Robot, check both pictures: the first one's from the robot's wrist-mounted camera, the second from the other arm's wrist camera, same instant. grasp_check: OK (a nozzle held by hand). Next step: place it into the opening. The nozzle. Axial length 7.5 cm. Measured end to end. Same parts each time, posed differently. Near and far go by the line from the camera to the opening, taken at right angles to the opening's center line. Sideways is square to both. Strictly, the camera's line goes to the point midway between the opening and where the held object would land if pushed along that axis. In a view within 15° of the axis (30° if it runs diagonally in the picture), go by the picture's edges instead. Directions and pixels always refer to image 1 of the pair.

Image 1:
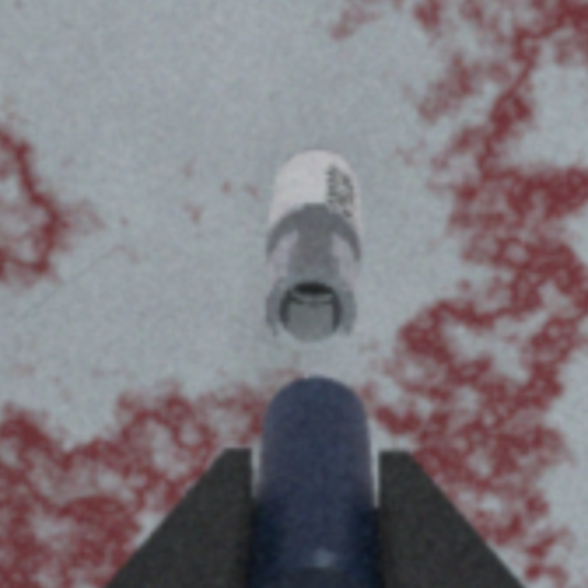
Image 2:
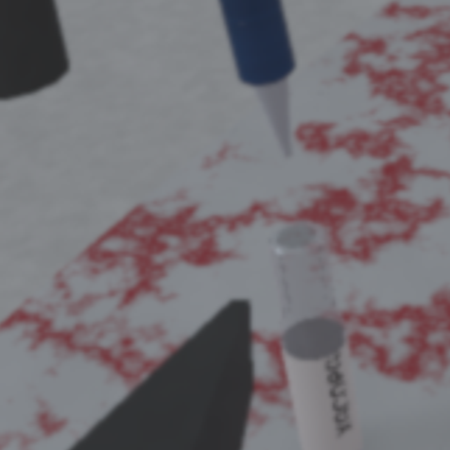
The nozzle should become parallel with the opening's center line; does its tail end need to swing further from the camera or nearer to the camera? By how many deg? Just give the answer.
further, 5°

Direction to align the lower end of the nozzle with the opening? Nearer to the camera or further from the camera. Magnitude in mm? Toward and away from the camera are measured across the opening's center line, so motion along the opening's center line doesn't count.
nearer, 1 mm

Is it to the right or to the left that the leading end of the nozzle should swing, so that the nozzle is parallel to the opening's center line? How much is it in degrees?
0°

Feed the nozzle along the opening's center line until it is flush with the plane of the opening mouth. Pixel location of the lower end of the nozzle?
x=317, y=319

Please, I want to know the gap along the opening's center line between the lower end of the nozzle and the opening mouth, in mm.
22 mm

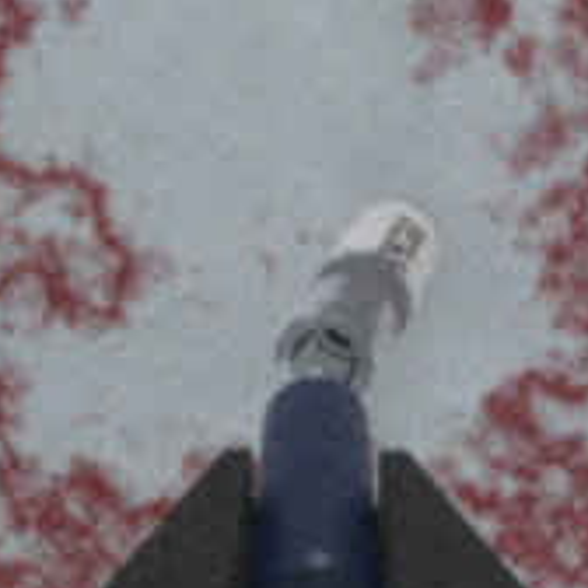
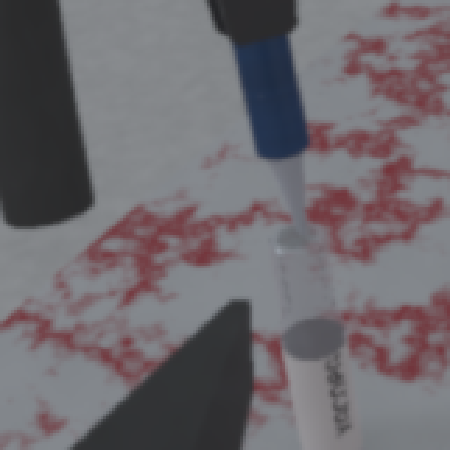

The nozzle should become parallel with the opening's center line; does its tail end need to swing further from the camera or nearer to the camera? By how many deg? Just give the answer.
further, 6°

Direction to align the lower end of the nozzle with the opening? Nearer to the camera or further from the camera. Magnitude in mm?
nearer, 2 mm

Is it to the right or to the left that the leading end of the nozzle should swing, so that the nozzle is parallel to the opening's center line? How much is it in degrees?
right, 9°

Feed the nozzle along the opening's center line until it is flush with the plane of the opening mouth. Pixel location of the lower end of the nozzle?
x=317, y=370

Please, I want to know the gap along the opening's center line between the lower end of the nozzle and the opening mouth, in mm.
1 mm
